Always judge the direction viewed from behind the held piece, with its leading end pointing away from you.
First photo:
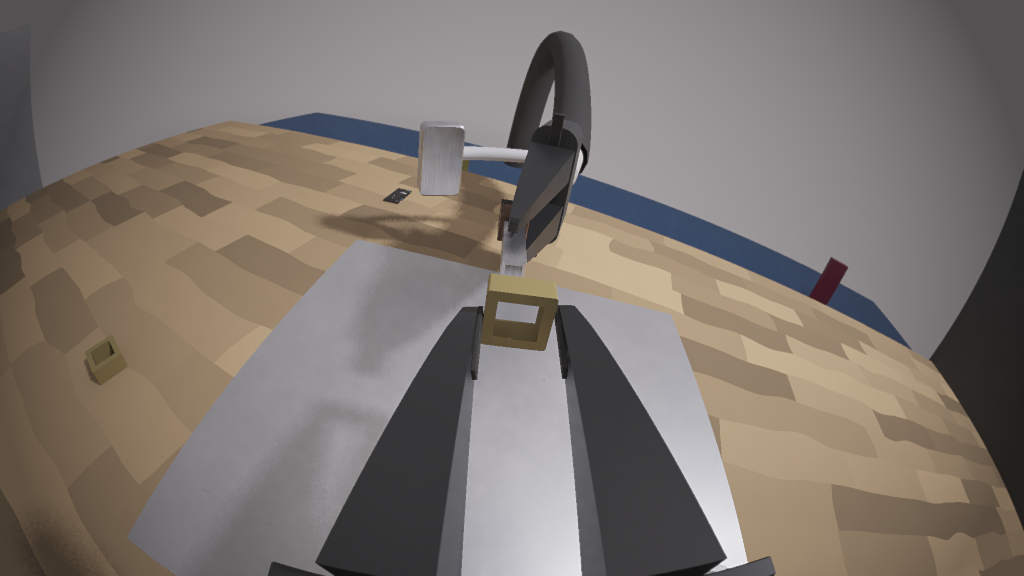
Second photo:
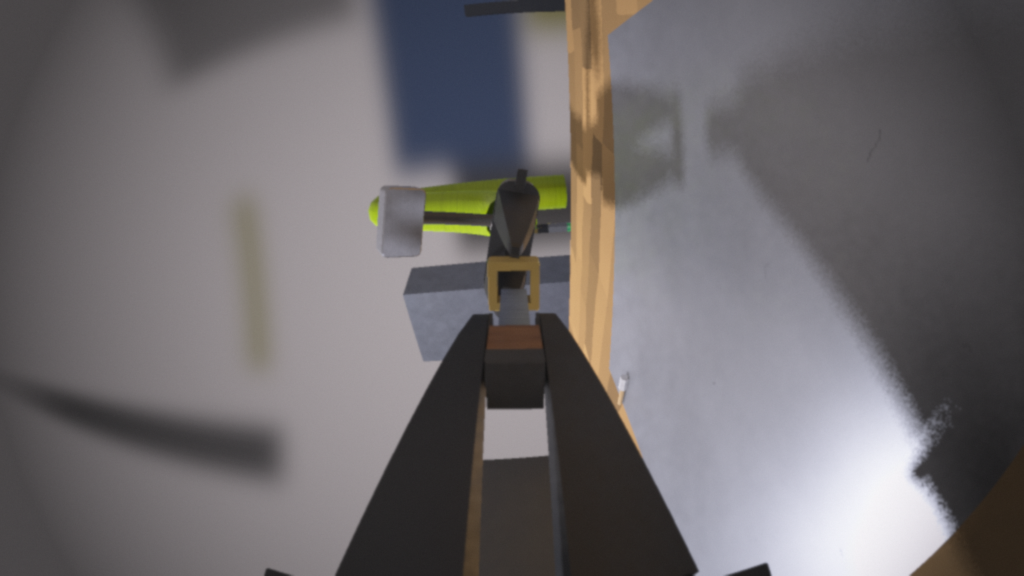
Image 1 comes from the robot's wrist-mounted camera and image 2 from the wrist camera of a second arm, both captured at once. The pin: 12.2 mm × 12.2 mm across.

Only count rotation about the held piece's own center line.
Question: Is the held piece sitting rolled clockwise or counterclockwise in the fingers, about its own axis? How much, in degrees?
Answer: Clockwise, 9.7°
